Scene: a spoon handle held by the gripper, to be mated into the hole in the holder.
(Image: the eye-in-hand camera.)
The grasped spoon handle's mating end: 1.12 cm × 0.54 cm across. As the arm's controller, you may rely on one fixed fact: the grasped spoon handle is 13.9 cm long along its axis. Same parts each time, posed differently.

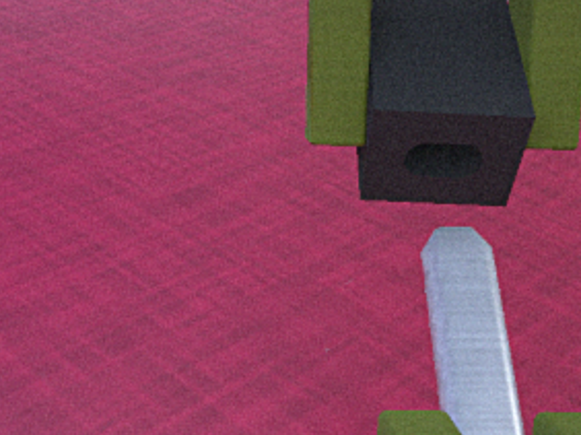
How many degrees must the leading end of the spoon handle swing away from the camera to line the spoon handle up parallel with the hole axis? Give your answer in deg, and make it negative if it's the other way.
3

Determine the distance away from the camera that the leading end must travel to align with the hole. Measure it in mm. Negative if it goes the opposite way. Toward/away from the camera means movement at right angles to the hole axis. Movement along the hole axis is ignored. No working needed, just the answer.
0

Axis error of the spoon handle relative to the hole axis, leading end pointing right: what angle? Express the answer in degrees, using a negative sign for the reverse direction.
0

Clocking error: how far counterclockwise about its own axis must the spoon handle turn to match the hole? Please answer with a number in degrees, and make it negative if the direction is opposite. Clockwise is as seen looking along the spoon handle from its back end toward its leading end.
-2
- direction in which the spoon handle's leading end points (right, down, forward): [-0.01, -0.81, 0.58]

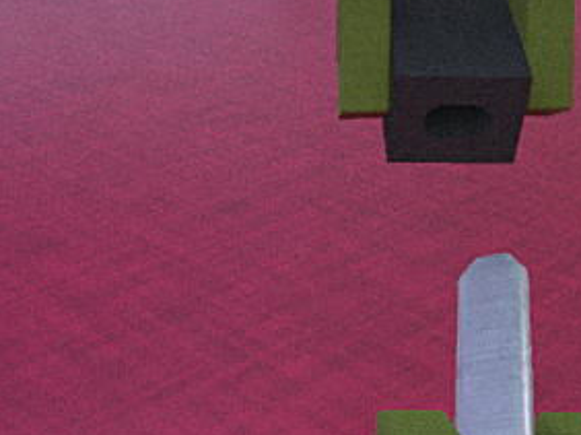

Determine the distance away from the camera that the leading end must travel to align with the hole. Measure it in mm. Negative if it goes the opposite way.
3

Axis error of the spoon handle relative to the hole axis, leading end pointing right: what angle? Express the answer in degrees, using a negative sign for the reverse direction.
8

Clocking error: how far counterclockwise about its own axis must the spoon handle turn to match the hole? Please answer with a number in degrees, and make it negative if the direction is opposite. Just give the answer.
-24
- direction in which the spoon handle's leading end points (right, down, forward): [0.15, -0.71, 0.69]

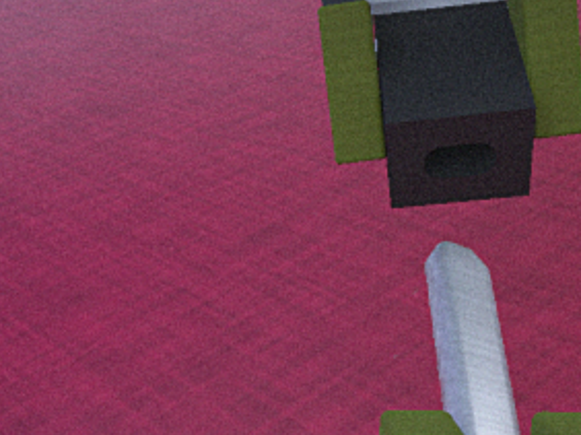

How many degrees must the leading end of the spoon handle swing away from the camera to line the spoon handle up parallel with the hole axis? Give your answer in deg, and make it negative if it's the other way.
0

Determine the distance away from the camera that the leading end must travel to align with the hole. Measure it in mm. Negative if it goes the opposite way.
4

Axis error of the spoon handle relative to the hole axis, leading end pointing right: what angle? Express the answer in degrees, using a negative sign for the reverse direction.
0

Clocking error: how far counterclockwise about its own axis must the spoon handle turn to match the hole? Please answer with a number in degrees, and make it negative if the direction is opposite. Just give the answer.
32
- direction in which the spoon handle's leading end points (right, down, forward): [0.00, -0.75, 0.66]

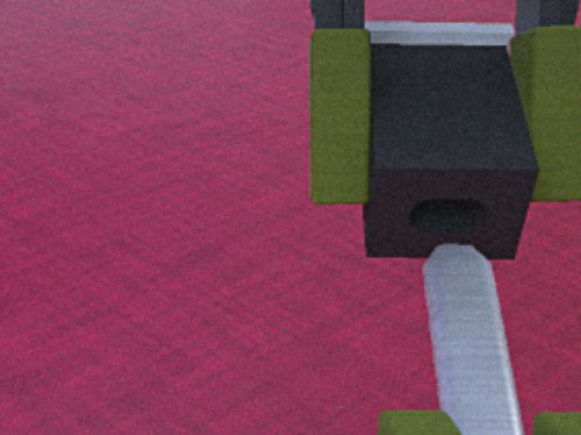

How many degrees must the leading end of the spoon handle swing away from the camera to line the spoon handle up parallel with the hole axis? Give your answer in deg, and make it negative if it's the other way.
0

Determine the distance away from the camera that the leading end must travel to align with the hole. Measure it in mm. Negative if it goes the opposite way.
0

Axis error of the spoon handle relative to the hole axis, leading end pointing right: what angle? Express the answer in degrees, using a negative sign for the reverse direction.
0

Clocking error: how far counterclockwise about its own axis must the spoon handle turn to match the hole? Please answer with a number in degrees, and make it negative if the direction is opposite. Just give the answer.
0
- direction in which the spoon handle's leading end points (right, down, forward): [0.00, -0.75, 0.66]

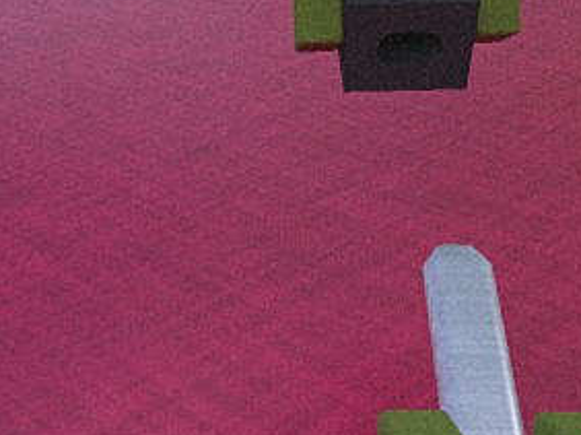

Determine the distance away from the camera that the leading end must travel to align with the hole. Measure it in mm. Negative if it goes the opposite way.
0

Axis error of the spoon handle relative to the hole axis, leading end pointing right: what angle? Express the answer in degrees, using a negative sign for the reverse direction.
2

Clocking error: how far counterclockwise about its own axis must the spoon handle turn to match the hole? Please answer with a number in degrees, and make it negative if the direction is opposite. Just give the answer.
1
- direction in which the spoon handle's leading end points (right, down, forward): [0.00, -0.75, 0.66]

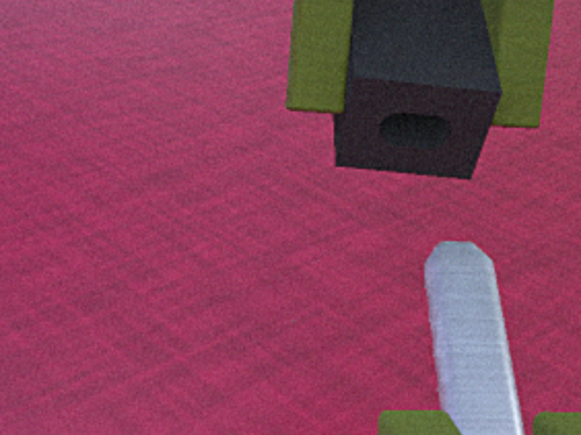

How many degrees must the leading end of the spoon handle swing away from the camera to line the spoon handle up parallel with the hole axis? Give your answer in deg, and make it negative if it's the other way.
0

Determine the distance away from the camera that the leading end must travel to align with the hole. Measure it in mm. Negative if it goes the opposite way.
-1

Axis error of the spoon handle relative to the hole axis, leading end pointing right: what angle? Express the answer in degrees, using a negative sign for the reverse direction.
0

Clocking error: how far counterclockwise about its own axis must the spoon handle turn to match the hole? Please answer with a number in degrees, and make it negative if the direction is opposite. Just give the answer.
-6
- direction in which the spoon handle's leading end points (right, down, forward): [0.01, -0.76, 0.65]

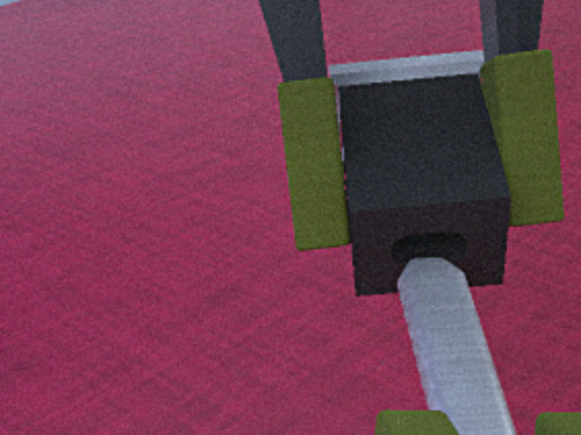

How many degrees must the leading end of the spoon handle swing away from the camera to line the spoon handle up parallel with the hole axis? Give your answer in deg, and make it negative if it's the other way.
-2

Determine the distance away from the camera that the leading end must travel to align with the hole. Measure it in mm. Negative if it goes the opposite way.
2

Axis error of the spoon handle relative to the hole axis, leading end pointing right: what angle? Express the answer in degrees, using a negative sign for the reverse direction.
-5

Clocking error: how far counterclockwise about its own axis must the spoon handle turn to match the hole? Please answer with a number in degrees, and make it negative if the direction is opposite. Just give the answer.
7
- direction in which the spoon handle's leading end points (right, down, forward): [-0.09, -0.69, 0.71]

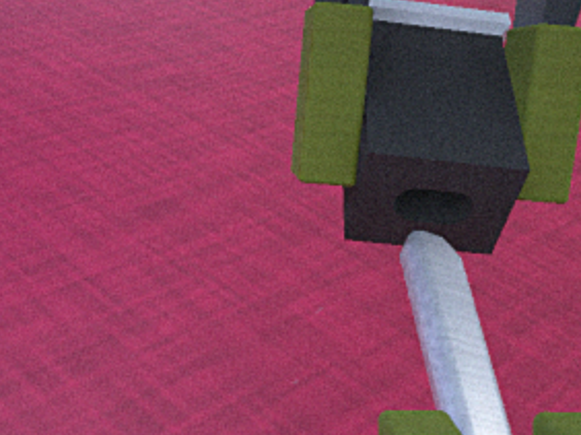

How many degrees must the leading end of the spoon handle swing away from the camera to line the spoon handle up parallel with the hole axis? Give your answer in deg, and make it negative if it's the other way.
2

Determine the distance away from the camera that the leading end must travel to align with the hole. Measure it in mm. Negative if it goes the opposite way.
2

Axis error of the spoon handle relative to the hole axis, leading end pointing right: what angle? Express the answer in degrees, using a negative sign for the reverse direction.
-7

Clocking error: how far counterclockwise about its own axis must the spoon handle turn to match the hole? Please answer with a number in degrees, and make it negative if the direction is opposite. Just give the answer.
23
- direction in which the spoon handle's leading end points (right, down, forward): [-0.11, -0.79, 0.61]
